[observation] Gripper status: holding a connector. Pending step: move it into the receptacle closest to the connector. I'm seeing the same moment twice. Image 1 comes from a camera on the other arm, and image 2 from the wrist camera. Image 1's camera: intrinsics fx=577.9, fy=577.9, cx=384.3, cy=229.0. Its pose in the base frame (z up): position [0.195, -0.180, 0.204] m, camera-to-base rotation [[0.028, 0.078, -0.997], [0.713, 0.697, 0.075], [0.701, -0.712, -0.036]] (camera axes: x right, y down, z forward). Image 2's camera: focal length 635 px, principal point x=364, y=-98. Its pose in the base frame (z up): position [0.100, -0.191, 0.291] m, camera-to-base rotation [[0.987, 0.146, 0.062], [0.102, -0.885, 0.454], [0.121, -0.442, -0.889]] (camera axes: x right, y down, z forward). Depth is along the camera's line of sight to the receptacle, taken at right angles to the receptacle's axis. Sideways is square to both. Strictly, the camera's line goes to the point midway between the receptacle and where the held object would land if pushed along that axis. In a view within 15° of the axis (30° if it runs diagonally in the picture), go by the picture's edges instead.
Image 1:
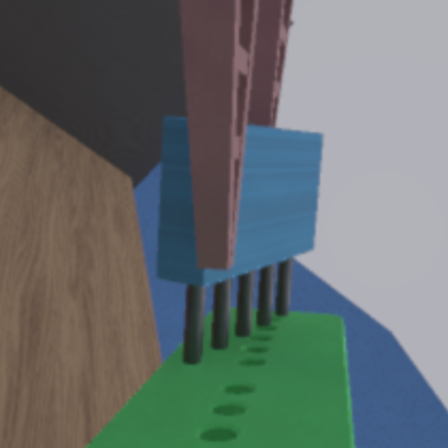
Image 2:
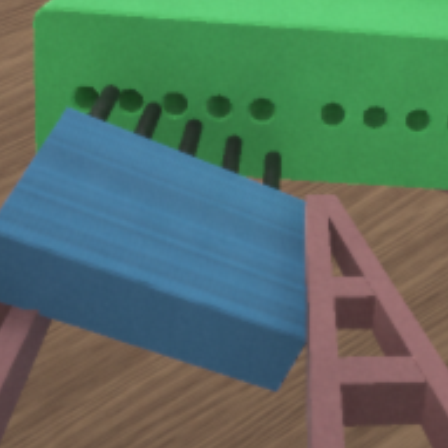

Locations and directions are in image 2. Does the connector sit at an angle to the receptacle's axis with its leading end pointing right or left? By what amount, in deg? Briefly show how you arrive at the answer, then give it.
Leading end at x=194, y=126
30 mm back along its center line: x=159, y=249
If it were straight, that would be at x=143, y=248
The difference has a component of 15.0 px right
At about 7.32 px/mm, that's 15.0 / 7.32 = 2.0 mm
Its rear end leans asin(2.0 / 30) = 4° that way, so its leading end points left
Answer: 4 deg left

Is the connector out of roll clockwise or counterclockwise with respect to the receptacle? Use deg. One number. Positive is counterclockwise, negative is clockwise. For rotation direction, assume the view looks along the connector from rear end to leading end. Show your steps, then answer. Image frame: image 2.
Across its leading end, its midline runs from x=103, y=89 to x=280, y=161
Matched to the receptacle, that would run from x=94, y=124 to x=290, y=128
So it's rolled about 23° clockwise
Answer: -23

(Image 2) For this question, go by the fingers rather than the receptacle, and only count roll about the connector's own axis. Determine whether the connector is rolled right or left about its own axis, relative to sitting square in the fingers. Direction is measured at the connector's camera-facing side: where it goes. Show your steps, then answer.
Across its leading end, its midline runs from x=103, y=89 to x=280, y=161
Square in the fingers, that would run from x=94, y=124 to x=290, y=128
So it's rolled about 23° right
Answer: right

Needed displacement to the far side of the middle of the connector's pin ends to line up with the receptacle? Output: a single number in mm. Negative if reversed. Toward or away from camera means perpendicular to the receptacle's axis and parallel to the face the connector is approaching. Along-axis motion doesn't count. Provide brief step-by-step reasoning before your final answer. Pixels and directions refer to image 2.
Image 2: leading end at x=194, y=126, receptacle at x=174, y=105
Image 1: leading end at x=242, y=334, receptacle at x=261, y=337
Let g be the gap along the axis, d the offset away from image 2's camera, and s the offset to the right in image 2
s ≈ 4.9 mm
In image 2 it looks 2.0 mm out along the axis: 0.54 g + 0.84 d - 0.03 s = 2.0
In image 1 it looks 0.3 mm out along the axis: 0.96 g + 0.12 d - 0.24 s = 0.3
Solving: g = 1.3 mm, d = 1.7 mm
Answer: -1.7

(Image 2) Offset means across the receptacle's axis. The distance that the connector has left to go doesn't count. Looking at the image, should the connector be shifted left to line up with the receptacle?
Yes
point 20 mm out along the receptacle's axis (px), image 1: x=268, y=240
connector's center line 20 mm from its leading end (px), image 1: x=249, y=235
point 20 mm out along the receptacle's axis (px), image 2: x=140, y=174
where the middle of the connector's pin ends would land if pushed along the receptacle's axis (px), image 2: x=195, y=122
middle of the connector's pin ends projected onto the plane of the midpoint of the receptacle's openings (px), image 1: x=242, y=341
